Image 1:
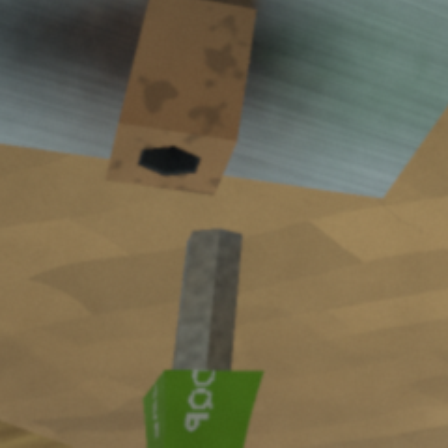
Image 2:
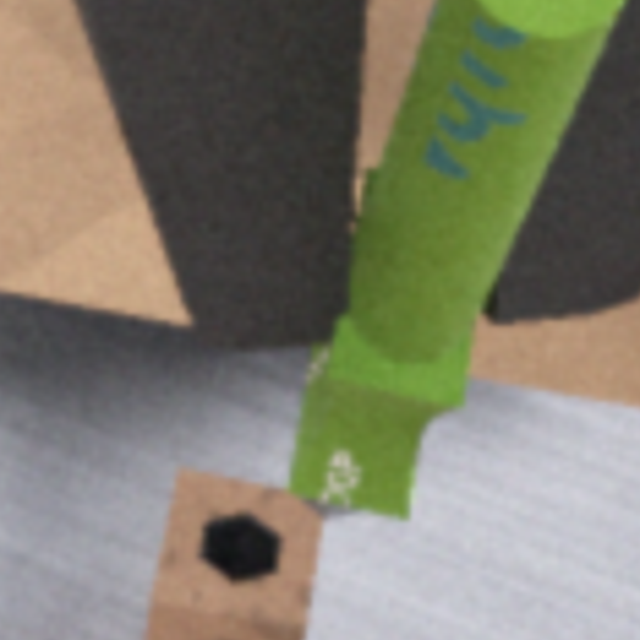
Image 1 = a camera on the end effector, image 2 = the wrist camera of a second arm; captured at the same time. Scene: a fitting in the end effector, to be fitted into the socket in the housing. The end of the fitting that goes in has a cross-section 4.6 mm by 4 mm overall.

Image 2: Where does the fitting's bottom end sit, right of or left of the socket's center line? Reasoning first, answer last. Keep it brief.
Tip at (330, 488), socket at (240, 547)
Gap along the axis ≈ 6.3 mm
Pushed straight in, it lands at (317, 546)
Its miss has a component of 75.1 px right
Scale that way ≈ 16.53 px/mm
Offset = 75.1 / 16.53 = 4.5 mm
Answer: right
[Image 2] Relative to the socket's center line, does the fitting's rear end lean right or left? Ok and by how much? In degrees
4 degrees right
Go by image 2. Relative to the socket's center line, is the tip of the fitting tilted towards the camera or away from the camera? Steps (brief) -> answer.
Tip at (330, 488)
30 mm back along its center line: (440, 212)
If it were straight, that would be at (407, 145)
The difference has a component of 54.9 px towards the camera
At about 14.49 px/mm, that's 54.9 / 14.49 = 3.8 mm
Its rear end leans asin(3.8 / 30) = 7° that way, so its tip points away from the camera
Answer: away
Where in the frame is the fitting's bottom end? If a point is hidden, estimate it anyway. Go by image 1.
(214, 236)
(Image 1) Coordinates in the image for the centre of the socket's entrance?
(169, 161)
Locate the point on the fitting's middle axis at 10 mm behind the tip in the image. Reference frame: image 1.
(200, 375)
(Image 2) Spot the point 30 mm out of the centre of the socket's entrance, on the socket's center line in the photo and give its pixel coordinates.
(297, 230)
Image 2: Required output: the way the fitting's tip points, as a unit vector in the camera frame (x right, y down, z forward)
[0.01, 0.55, 0.83]
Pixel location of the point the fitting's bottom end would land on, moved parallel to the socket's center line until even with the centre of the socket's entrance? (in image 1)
(226, 162)
